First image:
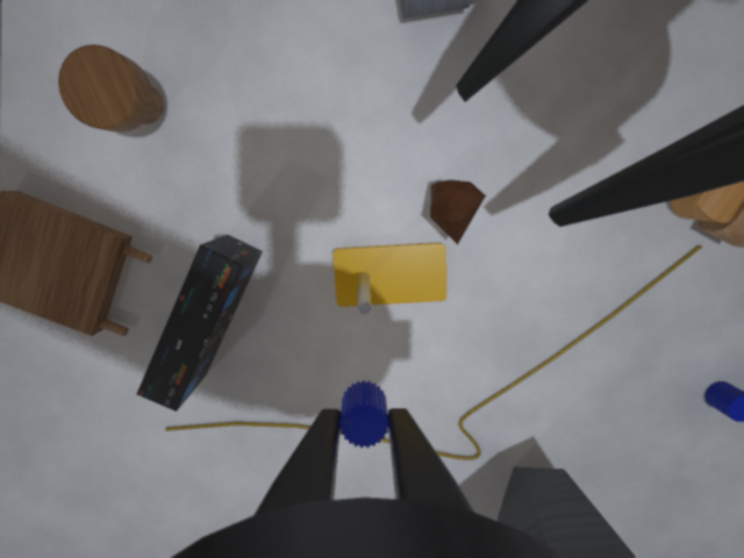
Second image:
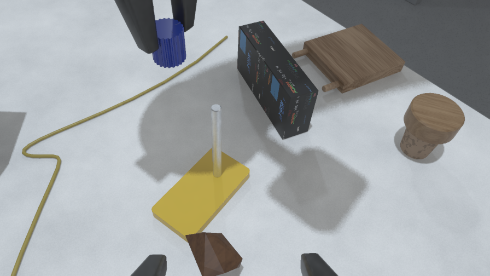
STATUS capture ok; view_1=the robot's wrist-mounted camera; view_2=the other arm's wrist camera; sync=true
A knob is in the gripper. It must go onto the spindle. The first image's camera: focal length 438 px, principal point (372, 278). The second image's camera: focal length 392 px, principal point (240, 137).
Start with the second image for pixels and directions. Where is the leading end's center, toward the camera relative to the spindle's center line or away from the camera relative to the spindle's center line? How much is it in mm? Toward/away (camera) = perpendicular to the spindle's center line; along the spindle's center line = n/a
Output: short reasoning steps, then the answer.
The second image: leading end at (169, 57), spindle at (216, 107)
The first image: leading end at (364, 400), spindle at (364, 308)
Let g be the gap along the axis, d the offset away from the second image's camera, and s the offset to the right in the second image
s ≈ -21.9 mm
In the second image it looks 26.5 mm out along the axis: 0.68 g + 0.73 d + 0.06 s = 26.5
In the first image it looks -0.5 mm across the axis (right is positive): -0.69 d - 0.73 s = -0.5
Solving: g = 15.3 mm, d = 23.9 mm
So: Away, 23.9 mm
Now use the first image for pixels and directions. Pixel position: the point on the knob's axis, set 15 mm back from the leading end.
(364, 421)
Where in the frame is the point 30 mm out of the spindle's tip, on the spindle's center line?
(364, 333)
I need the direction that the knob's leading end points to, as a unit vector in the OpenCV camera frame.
[-0.02, -0.21, 0.98]
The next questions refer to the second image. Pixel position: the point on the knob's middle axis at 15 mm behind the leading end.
(166, 33)
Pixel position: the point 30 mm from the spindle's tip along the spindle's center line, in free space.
(215, 62)
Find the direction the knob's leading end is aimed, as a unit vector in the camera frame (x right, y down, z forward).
[-0.04, 0.63, 0.78]
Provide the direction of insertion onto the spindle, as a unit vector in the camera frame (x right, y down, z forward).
[-0.04, 0.63, 0.78]
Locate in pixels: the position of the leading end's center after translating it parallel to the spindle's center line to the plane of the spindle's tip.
(172, 78)
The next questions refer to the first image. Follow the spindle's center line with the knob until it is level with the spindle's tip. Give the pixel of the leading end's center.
(364, 383)
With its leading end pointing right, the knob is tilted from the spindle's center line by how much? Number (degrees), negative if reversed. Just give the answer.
0
